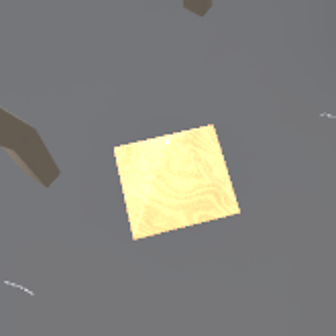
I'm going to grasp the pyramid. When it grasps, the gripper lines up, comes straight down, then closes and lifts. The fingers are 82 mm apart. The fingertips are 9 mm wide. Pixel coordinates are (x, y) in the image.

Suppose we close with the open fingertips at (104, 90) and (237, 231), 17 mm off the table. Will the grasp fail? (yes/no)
yes
